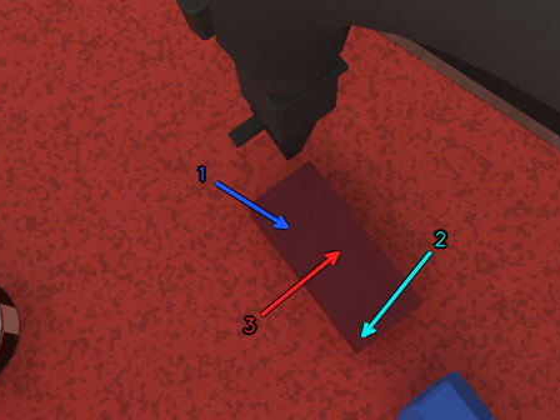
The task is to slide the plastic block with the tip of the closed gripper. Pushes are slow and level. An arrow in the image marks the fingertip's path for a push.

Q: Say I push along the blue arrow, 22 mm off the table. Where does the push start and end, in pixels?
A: From (217, 183) to (286, 226)

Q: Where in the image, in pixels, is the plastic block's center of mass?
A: (333, 258)

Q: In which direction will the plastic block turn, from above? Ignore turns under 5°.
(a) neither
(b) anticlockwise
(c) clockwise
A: a
